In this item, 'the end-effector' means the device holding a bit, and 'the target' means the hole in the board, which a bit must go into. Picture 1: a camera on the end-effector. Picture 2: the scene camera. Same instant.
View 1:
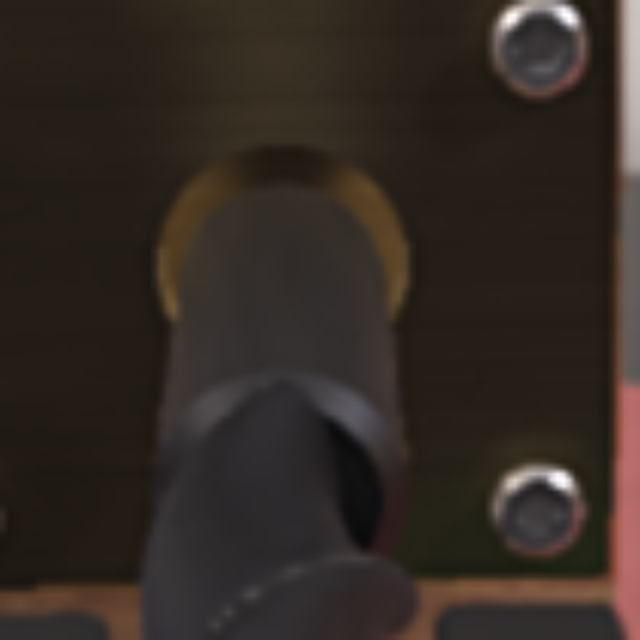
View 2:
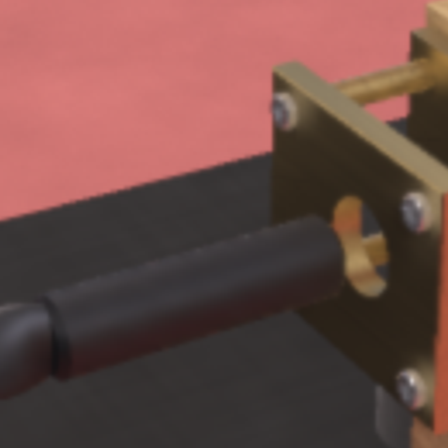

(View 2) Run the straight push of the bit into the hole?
Yes. It's lined up and straight, so guide it straight in.
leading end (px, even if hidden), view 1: [282, 281]
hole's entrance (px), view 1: [282, 266]
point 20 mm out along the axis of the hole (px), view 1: [283, 342]
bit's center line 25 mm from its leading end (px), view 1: [282, 383]
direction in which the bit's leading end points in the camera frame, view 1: [-0.03, -0.35, 0.93]
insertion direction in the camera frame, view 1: [-0.03, -0.35, 0.93]
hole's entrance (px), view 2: [360, 246]
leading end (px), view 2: [329, 254]
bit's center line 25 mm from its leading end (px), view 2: [185, 297]
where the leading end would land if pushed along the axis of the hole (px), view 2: [360, 244]
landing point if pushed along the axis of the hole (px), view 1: [282, 261]
